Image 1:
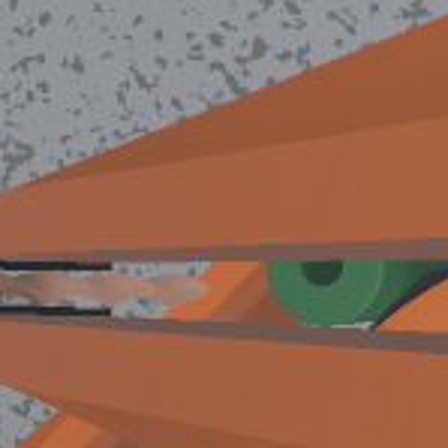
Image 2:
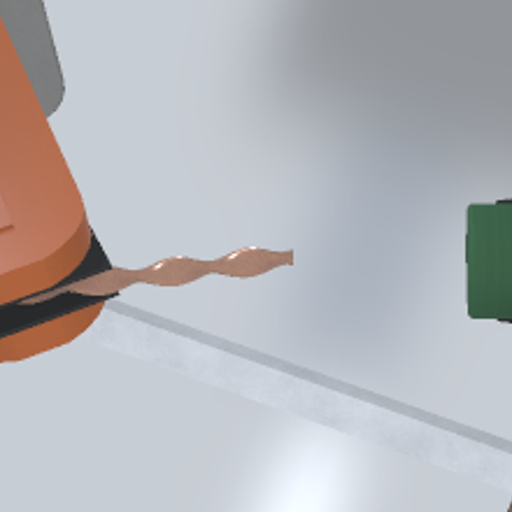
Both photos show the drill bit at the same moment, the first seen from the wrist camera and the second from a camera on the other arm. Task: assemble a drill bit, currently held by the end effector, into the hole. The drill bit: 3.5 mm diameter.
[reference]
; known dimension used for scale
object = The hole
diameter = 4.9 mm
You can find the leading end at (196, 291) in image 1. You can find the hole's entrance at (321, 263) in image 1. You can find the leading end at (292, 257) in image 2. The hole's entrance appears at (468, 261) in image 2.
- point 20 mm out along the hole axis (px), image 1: (210, 271)
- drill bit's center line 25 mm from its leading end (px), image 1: (13, 287)
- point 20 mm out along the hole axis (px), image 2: (297, 262)
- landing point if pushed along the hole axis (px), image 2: (468, 255)
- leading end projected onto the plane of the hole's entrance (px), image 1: (308, 282)
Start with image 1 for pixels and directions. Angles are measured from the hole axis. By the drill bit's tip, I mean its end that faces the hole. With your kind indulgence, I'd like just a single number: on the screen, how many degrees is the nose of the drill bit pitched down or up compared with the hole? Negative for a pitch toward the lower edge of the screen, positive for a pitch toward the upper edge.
-4°
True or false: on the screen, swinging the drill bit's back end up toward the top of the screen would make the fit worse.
True
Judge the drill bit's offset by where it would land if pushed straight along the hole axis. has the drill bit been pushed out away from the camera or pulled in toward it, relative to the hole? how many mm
pushed out away from the camera, 1.7 mm
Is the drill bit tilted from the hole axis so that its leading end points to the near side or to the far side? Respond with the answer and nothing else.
near side
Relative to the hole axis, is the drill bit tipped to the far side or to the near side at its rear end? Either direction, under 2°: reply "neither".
far side
